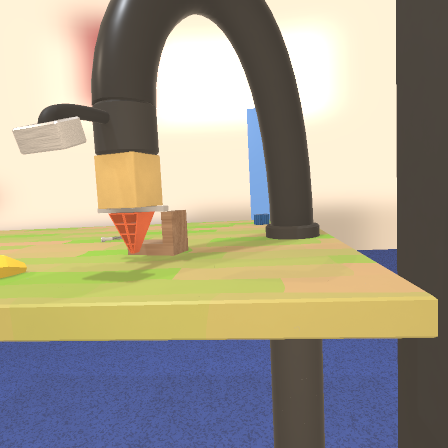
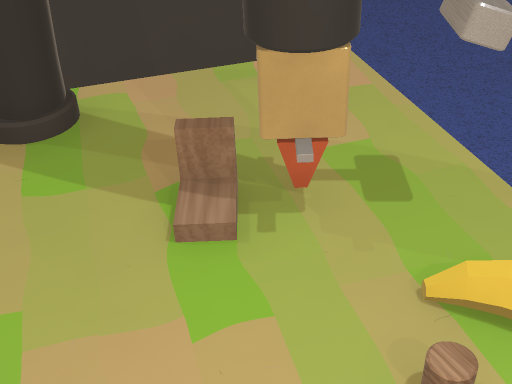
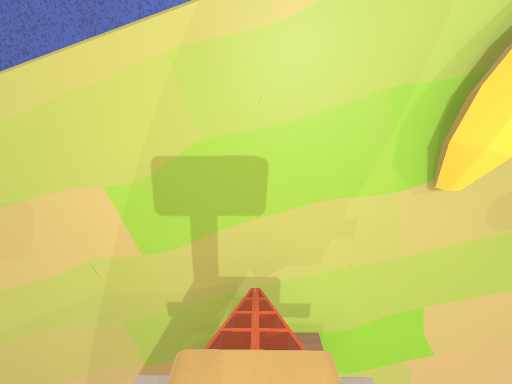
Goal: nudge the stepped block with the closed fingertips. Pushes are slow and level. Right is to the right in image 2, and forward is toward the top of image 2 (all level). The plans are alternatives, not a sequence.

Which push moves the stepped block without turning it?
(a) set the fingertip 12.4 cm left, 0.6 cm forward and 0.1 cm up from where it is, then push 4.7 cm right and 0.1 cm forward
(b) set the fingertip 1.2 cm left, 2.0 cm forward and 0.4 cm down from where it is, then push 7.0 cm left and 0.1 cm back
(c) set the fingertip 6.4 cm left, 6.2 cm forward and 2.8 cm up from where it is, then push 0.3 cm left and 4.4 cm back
(c)

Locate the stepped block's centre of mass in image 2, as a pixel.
(207, 181)

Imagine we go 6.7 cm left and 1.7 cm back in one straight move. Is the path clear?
No.

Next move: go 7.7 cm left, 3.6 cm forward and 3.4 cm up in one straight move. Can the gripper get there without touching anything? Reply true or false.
false

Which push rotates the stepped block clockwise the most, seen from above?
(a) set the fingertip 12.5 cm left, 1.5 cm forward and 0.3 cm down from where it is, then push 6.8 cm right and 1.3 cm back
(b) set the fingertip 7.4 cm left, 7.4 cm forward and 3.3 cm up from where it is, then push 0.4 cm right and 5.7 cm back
(a)
